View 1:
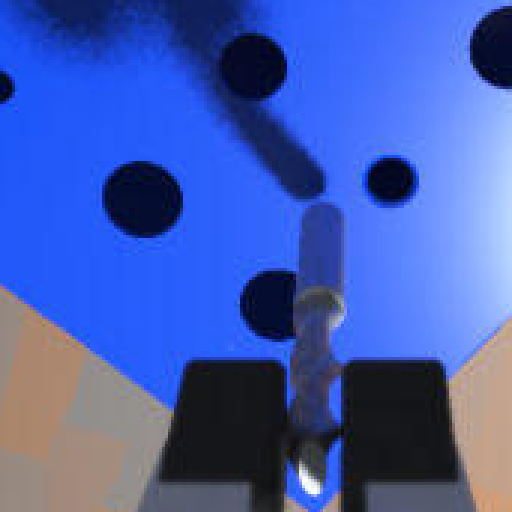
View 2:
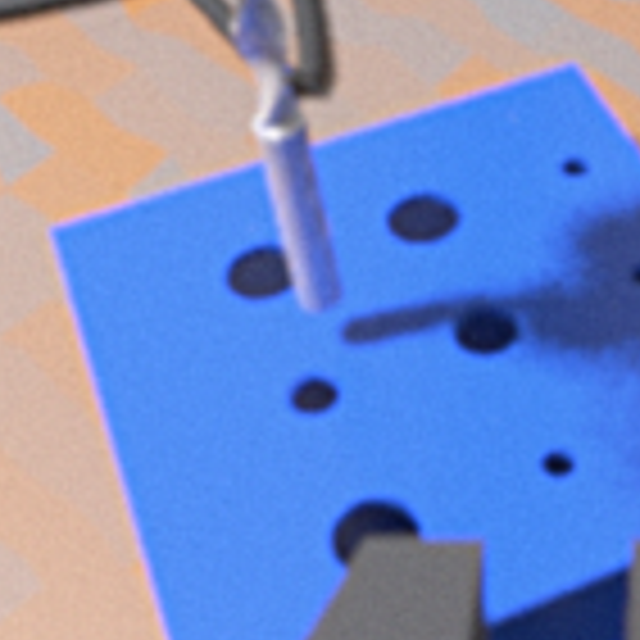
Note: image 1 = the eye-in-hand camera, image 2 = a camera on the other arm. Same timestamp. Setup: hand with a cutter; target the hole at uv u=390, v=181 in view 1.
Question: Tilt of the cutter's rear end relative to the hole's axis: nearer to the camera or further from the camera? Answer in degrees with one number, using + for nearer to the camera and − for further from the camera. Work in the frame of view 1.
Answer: 0.1
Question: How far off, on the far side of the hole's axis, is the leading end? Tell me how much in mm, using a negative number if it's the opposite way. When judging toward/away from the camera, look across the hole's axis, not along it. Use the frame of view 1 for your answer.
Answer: 2.9
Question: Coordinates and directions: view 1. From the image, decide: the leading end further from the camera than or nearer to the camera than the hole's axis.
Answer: further
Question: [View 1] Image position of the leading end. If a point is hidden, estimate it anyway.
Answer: (323, 221)
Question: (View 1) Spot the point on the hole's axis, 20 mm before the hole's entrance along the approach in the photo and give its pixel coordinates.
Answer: (394, 231)
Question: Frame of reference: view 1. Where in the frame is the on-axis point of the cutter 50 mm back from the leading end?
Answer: (316, 382)
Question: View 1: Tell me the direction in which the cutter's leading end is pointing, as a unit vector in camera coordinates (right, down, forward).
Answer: [0.00, -0.44, 0.90]
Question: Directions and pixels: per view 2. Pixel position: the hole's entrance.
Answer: (315, 392)
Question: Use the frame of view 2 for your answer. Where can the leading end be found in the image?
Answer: (322, 298)
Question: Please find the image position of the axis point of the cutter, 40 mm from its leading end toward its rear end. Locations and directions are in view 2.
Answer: (263, 52)
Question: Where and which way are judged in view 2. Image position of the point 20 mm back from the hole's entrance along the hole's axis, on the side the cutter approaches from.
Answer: (287, 287)
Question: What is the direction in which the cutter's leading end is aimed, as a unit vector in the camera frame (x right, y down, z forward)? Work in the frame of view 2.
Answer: [0.04, 0.69, 0.72]
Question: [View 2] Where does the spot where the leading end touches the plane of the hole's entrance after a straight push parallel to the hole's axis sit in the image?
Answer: (331, 337)
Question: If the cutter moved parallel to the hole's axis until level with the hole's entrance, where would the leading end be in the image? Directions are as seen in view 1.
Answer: (324, 203)
